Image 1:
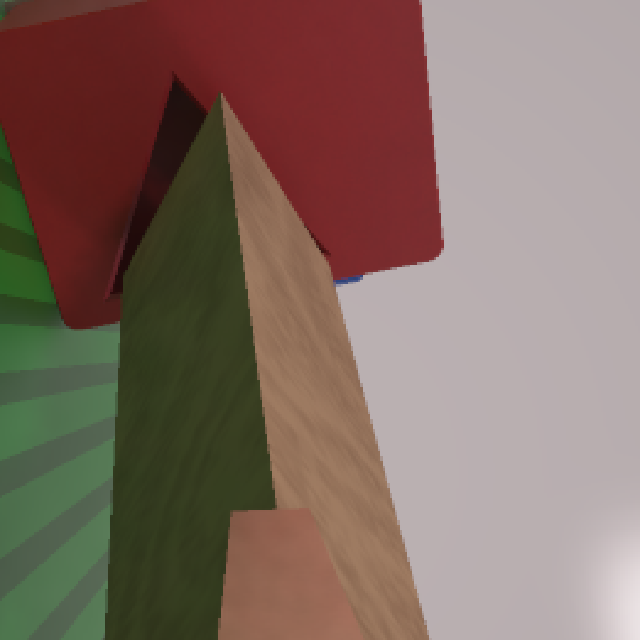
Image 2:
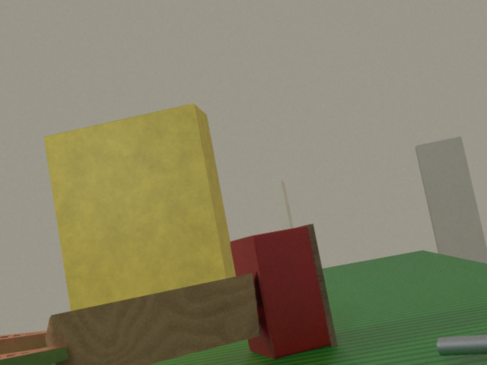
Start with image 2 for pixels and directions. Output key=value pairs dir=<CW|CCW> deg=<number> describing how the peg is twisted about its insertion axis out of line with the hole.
dir=CW deg=9

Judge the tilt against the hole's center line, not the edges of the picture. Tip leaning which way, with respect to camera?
Away from the camera.

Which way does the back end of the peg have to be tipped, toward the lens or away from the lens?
Away from the lens

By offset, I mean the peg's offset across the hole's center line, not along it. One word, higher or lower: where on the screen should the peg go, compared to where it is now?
lower
